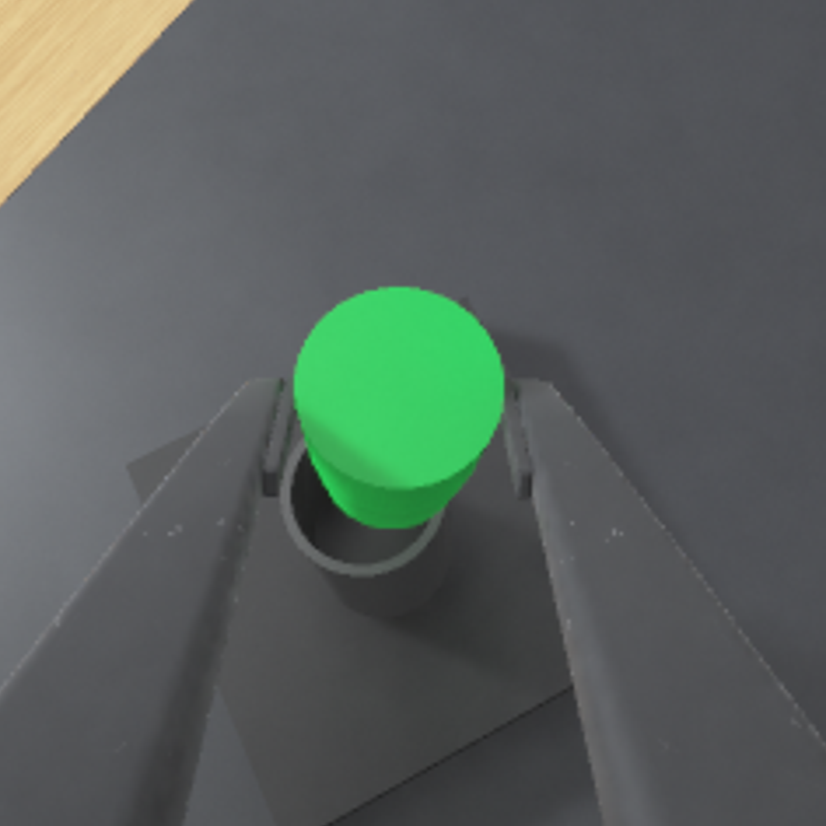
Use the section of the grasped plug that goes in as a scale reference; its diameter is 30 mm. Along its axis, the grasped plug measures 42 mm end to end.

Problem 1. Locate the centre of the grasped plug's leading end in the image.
[391, 458]
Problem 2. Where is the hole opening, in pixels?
[363, 490]
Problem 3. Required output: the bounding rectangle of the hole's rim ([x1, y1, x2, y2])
[290, 419, 436, 564]
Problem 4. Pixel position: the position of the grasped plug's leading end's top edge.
[392, 390]
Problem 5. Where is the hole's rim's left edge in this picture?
[290, 491]
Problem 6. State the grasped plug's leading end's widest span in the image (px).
141 px
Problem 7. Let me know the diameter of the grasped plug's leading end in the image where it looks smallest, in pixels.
138 px
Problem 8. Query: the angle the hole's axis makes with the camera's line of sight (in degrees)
14°
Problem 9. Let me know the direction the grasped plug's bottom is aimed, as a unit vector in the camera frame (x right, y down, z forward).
[-0.06, 0.43, 0.90]
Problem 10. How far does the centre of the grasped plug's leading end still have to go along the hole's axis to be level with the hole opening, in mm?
Unclear when looking along the axis: probably 15 to 42 mm. A look from the side would settle it.
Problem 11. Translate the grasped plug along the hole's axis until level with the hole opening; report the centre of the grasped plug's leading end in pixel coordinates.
[401, 499]
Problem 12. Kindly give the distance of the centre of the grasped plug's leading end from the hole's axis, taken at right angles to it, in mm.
8.3 mm
